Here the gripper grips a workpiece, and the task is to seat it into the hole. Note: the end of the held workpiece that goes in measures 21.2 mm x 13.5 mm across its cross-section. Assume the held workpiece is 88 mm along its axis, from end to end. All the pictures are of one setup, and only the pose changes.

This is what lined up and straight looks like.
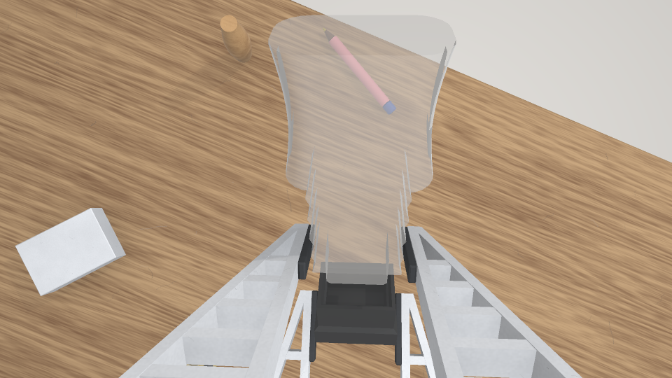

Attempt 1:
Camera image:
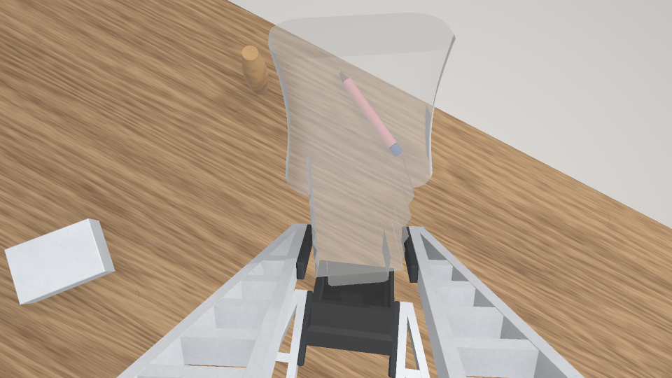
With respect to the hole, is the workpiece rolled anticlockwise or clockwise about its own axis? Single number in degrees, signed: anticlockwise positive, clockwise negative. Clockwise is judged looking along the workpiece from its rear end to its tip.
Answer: +11
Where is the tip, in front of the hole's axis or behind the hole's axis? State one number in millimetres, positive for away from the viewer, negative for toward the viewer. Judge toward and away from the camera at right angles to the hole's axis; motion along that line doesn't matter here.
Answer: +3.0
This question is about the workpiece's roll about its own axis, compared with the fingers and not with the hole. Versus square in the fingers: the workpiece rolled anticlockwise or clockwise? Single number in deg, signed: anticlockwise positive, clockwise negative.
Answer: +8
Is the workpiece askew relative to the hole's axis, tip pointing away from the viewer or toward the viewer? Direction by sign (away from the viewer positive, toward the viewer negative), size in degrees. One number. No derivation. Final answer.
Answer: +9
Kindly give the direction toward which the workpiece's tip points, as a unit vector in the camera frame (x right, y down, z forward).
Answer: [0.02, 0.74, 0.67]

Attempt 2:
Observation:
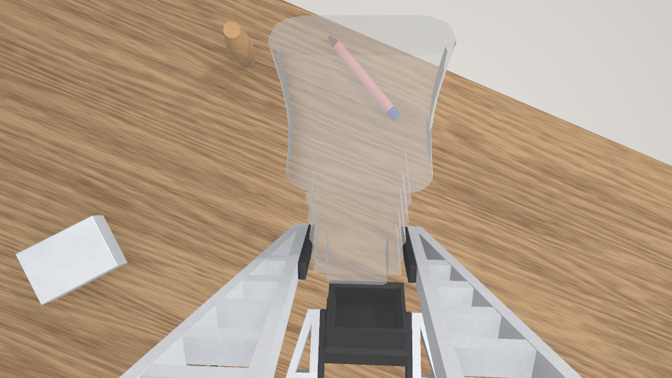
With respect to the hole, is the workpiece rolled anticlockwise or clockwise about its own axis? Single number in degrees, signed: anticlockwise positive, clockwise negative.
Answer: 0
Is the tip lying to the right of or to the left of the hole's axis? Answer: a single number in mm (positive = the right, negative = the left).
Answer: -4.0
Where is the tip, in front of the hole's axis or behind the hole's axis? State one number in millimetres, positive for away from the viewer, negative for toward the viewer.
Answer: +7.2
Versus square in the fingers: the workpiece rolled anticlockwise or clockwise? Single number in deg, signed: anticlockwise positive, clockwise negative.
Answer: 0
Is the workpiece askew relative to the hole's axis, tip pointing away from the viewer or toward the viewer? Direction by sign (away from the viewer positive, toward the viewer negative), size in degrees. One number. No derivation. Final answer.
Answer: 0
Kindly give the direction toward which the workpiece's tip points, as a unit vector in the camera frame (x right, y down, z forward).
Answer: [0.02, 0.74, 0.67]

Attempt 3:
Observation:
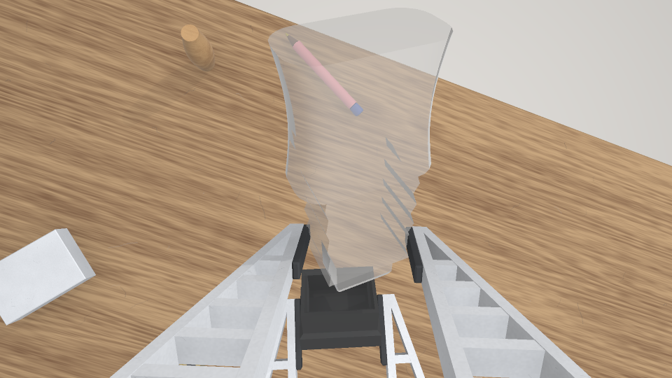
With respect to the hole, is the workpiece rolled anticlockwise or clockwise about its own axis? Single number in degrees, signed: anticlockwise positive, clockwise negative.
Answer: +21
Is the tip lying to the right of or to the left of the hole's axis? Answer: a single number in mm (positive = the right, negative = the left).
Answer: +6.9
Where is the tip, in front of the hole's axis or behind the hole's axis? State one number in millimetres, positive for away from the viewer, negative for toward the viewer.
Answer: +0.3
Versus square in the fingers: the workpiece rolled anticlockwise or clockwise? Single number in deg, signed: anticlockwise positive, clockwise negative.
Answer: +26
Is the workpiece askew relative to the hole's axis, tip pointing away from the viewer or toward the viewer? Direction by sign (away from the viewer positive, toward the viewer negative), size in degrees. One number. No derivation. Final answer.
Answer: 0
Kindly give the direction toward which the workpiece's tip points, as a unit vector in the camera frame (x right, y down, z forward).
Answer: [0.02, 0.74, 0.67]

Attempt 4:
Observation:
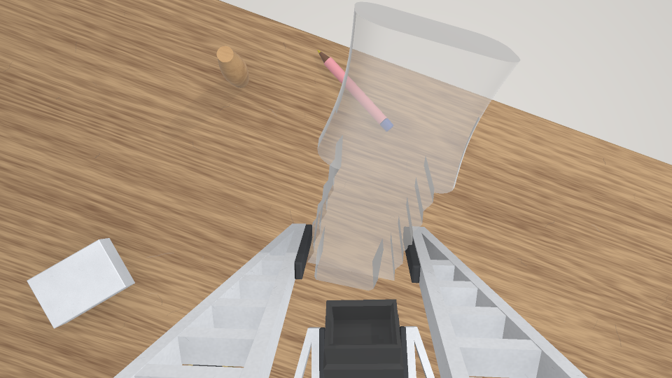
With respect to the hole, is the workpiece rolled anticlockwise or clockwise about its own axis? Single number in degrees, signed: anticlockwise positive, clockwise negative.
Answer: -2
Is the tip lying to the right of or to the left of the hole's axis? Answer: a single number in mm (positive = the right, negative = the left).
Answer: -5.8
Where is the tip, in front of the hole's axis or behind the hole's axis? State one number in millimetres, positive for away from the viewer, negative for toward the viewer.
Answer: +5.1
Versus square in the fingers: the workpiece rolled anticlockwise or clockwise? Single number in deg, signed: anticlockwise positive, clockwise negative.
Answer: +1
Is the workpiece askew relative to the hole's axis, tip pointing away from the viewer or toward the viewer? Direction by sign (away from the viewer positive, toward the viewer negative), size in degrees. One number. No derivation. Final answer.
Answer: -6
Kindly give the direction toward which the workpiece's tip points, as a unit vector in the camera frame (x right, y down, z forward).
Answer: [-0.25, 0.79, 0.57]

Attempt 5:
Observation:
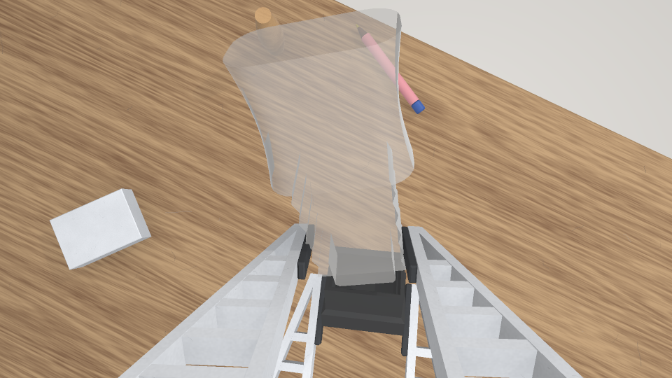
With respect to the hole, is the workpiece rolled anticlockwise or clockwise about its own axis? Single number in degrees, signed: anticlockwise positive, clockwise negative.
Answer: +5
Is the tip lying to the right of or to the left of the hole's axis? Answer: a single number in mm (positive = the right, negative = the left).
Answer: -0.1
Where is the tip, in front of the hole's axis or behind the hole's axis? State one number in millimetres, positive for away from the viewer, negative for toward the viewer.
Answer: -3.4
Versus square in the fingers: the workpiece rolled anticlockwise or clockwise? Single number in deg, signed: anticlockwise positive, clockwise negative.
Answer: 0
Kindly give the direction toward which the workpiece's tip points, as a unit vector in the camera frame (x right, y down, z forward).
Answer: [0.19, 0.74, 0.64]

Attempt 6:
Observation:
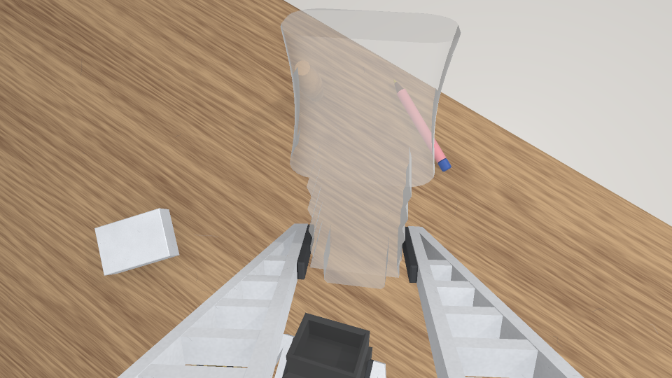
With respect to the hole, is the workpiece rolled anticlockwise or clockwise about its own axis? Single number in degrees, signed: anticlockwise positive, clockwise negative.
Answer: +10
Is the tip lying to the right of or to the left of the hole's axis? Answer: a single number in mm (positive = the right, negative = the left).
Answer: +9.9
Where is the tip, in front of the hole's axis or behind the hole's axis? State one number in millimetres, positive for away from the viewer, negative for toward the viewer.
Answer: +6.2
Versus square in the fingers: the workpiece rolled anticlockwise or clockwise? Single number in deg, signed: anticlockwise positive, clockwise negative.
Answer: -5
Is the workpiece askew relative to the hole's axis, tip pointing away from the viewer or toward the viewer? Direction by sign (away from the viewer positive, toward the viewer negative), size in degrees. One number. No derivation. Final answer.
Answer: -1
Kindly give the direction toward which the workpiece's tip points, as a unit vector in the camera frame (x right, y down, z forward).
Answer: [-0.01, 0.79, 0.61]

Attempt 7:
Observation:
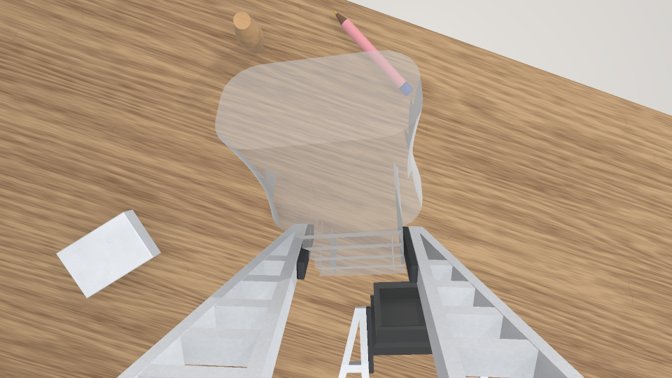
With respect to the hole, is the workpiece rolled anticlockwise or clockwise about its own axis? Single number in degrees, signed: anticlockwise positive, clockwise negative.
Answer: -2
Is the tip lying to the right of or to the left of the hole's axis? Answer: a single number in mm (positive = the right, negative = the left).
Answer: -17.8
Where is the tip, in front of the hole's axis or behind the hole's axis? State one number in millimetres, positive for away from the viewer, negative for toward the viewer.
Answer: +4.5
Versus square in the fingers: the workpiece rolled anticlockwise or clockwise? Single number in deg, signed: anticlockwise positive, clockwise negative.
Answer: +1
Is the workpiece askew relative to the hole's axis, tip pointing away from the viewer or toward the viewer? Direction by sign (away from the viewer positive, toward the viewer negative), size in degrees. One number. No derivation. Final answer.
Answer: +11
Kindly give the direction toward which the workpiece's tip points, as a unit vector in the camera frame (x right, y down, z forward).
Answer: [0.17, 0.51, 0.84]
